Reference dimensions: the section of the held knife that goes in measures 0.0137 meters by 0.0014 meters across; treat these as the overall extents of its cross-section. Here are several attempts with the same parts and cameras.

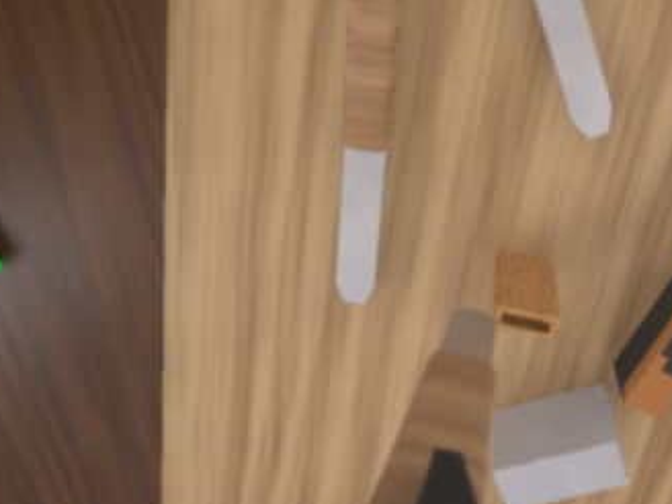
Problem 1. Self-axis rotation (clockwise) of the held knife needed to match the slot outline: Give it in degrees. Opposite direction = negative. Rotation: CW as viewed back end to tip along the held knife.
0
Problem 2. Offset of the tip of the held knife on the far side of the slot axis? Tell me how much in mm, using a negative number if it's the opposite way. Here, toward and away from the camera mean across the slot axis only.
-4.8
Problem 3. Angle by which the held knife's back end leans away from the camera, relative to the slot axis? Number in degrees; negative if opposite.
-18

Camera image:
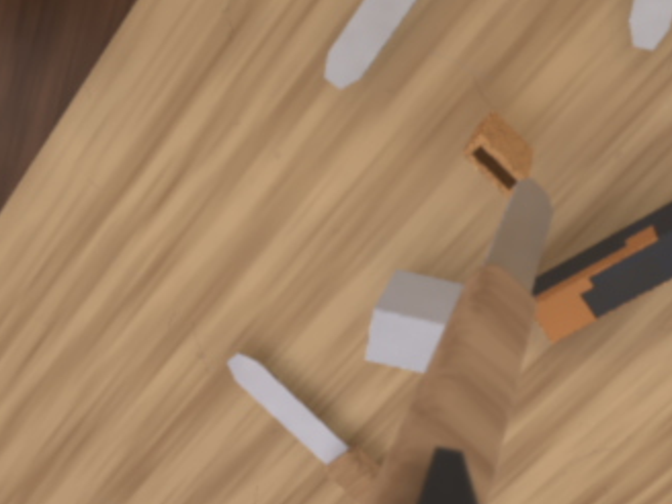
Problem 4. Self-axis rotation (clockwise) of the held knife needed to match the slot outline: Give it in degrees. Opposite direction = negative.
0
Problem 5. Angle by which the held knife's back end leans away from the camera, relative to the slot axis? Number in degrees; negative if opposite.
7

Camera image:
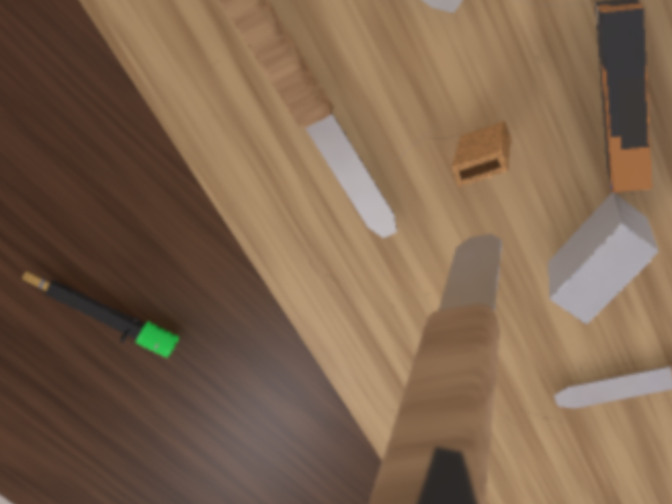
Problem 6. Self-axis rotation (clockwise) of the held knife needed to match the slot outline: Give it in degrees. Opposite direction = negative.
-9
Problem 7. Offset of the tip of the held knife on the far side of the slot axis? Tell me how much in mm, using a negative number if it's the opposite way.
-2.1
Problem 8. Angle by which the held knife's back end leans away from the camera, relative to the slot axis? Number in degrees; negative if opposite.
-7

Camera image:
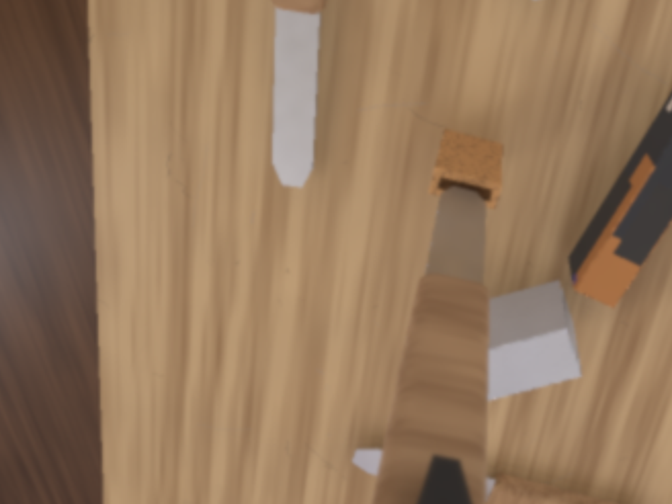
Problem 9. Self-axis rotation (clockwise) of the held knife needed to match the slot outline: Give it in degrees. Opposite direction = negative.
0
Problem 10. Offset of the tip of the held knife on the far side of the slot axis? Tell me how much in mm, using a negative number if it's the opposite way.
-0.1
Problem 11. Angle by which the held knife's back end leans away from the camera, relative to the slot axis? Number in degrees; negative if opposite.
0

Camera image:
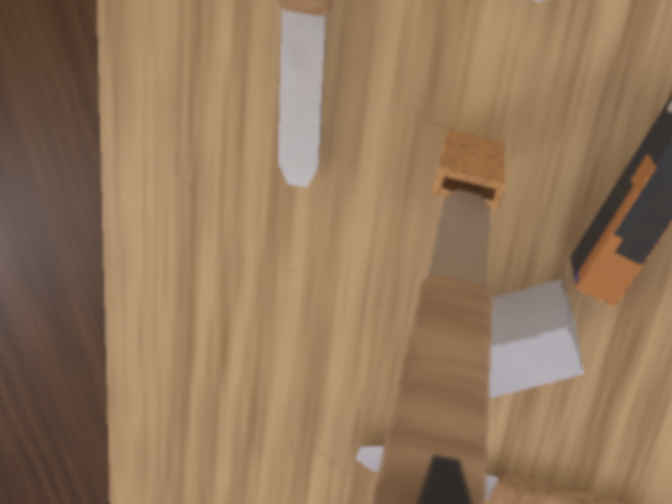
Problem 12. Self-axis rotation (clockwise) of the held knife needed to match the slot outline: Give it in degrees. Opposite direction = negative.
0
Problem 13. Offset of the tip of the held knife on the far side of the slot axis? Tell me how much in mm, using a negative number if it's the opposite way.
0.0
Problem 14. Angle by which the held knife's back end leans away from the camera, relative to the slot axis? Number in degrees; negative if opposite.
0

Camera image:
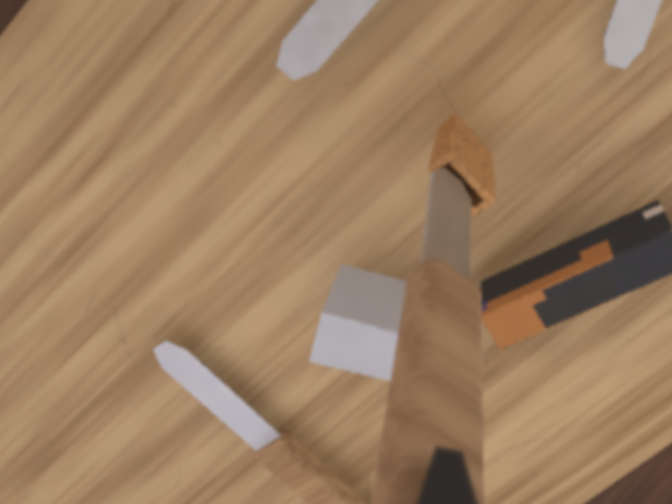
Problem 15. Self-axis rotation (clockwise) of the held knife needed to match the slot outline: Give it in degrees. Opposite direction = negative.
7
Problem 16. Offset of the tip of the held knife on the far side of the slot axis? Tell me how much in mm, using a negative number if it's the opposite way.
-3.3
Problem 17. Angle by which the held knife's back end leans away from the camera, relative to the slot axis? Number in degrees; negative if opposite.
1

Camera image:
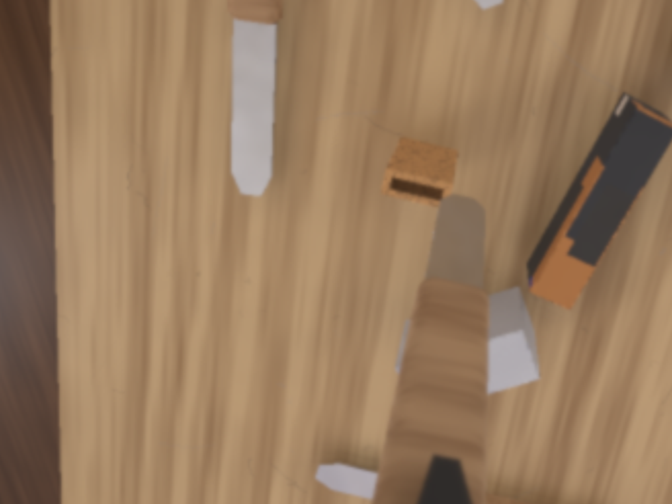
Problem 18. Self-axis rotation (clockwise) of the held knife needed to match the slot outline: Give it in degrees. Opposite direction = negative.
0
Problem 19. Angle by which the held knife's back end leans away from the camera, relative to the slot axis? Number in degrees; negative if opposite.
3

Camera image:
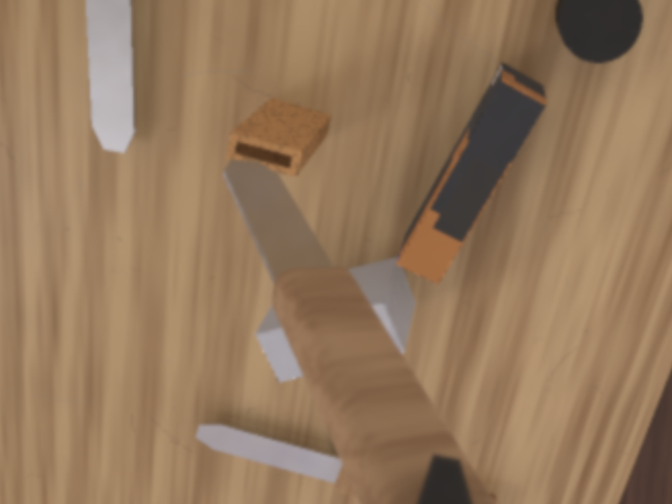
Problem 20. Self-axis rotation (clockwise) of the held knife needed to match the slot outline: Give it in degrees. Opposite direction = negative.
0
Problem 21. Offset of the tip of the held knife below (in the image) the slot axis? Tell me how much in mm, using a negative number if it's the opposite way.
-5.4
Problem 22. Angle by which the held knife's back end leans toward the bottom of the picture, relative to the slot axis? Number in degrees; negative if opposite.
8
